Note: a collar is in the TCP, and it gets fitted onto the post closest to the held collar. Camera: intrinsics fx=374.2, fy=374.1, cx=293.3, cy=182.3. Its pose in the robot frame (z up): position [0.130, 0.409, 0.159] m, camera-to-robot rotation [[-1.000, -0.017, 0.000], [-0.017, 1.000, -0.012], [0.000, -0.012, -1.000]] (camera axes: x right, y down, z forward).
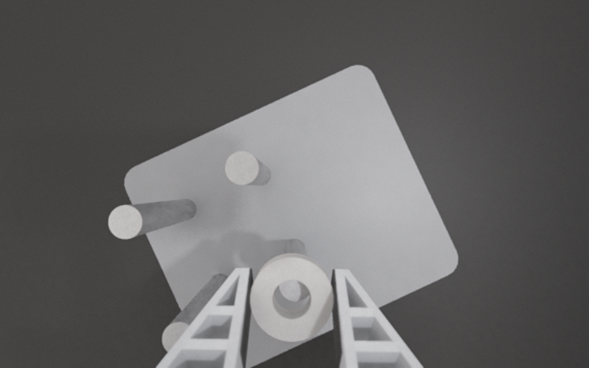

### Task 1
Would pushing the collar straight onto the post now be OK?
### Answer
No. Move the collar 1 mm to the right and 2 mm toward the viewer. Then push it straight on.

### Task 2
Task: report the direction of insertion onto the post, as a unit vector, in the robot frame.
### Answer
[0.00, 0.00, -1.00]

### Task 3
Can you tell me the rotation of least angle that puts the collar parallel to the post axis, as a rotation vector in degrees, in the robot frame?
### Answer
[-1, 0, 0]

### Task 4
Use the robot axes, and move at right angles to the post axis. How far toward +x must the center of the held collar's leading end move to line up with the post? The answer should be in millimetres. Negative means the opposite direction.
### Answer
-1

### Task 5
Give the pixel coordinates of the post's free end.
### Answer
[295, 284]

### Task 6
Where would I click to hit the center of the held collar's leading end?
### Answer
[291, 291]

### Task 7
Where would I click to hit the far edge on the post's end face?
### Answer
[295, 301]

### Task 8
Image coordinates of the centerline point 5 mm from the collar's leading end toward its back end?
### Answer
[291, 297]

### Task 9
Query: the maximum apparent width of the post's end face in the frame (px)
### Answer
34 px

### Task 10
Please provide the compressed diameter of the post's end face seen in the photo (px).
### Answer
33 px

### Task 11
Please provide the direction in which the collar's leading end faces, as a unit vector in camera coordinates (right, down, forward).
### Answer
[0.00, 0.03, 1.00]

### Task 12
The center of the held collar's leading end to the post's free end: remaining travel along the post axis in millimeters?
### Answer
Unclear from nearly end-on: roughly 0 to 8 mm. A look from the side would help.

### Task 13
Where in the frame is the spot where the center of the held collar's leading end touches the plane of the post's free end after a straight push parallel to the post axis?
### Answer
[292, 291]

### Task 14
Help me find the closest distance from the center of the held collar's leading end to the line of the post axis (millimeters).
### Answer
2 mm
